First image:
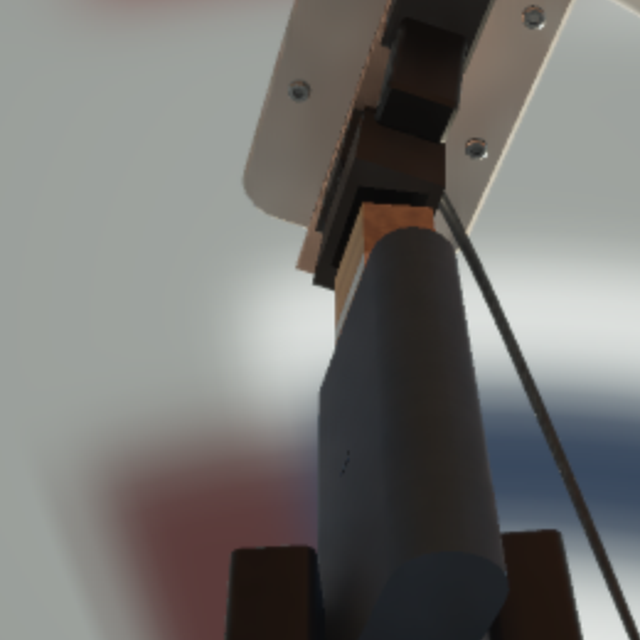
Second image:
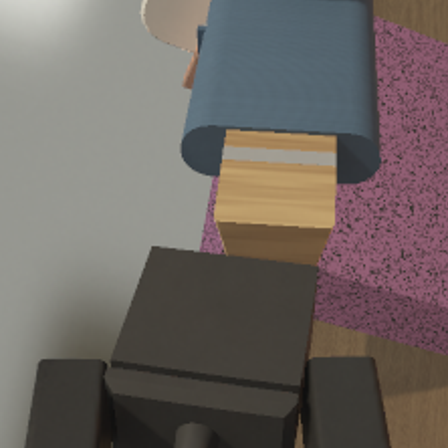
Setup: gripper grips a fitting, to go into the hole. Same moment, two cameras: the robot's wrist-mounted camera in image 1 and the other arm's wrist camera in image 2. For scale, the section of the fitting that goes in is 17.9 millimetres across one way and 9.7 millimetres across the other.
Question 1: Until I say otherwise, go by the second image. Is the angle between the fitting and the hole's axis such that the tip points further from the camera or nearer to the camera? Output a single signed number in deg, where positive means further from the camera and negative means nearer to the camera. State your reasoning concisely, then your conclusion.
Tip at [272, 246]
50 mm back along its center line: [288, 55]
If it were straight, that would be at [307, 81]
The difference has a component of 22.4 px nearer to the camera
At about 4.53 px/mm, that's 22.4 / 4.53 = 4.9 mm
Its tail end leans asin(4.9 / 50) = 6° that way, so its tip points further from the camera
Answer: 6
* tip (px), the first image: [380, 247]
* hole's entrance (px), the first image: [377, 236]
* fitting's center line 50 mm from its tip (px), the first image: [395, 490]
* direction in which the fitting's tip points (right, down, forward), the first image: [-0.08, -0.59, 0.80]
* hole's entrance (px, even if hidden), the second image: [233, 294]
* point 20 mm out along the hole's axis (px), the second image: [255, 209]
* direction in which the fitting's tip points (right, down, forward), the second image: [-0.10, 0.69, -0.72]
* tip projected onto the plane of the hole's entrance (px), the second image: [261, 299]
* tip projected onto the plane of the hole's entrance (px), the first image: [383, 214]
